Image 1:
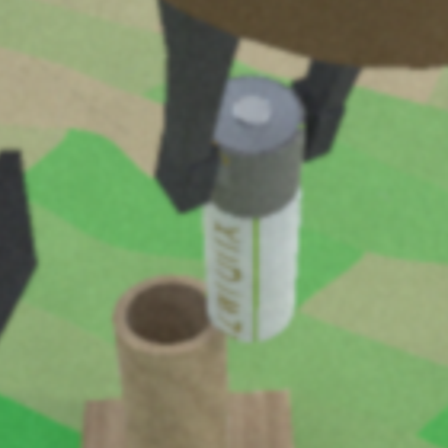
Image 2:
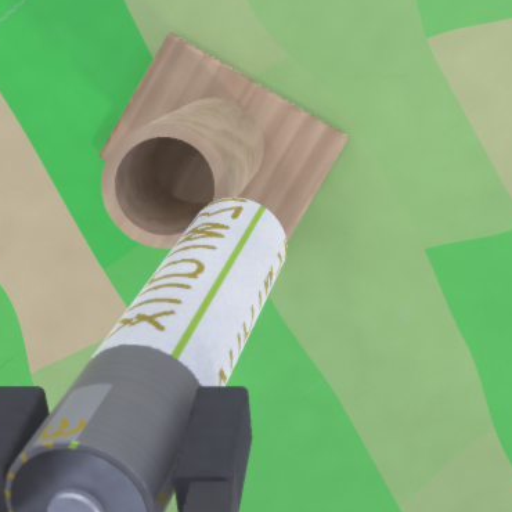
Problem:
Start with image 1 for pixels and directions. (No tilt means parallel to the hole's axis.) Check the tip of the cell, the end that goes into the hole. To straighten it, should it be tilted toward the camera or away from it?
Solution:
Toward the camera
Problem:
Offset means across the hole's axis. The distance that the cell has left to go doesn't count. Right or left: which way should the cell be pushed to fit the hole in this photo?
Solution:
It should be pushed to the left.
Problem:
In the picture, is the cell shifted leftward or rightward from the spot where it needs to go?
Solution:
It's shifted rightward.
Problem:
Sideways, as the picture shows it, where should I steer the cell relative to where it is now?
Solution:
Further left
